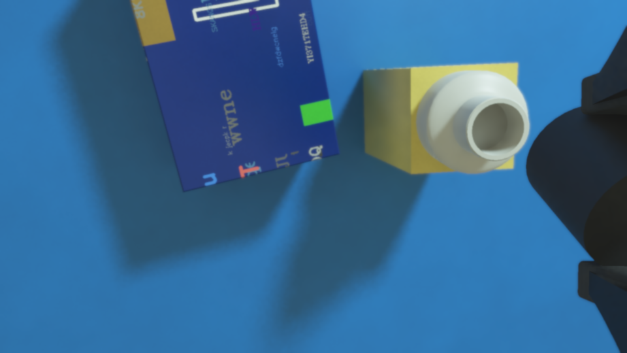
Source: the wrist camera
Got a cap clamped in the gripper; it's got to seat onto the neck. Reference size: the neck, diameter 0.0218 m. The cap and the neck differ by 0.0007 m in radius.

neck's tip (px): (498, 129)
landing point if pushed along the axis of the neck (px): (503, 132)
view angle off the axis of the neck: 24 deg
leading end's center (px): (580, 154)

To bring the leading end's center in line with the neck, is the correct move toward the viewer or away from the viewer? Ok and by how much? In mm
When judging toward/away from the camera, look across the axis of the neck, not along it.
2.1 mm toward

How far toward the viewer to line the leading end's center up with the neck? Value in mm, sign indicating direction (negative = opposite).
2.1
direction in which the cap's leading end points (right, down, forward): [-0.04, -0.51, 0.86]

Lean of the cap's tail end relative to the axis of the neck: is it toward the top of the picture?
no

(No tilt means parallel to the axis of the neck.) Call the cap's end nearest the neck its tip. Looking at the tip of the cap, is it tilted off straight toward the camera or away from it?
Toward

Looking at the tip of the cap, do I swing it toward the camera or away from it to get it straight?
Away
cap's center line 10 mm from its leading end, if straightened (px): (606, 162)
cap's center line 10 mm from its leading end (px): (603, 175)
